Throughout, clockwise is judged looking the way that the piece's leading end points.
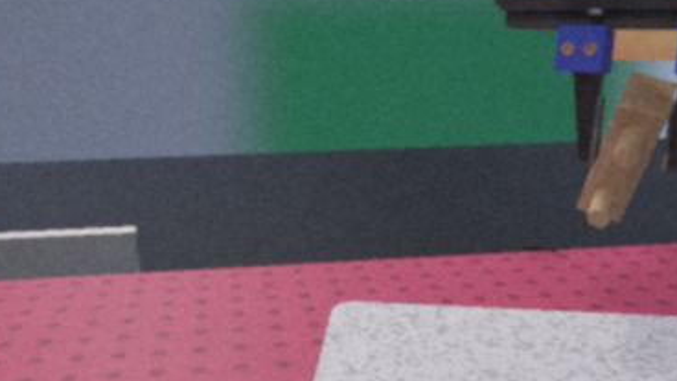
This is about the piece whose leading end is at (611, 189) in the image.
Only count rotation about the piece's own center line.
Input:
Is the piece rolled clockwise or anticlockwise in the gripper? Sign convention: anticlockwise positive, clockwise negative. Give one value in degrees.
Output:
16
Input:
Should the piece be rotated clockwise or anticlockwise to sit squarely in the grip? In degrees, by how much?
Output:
16 degrees clockwise
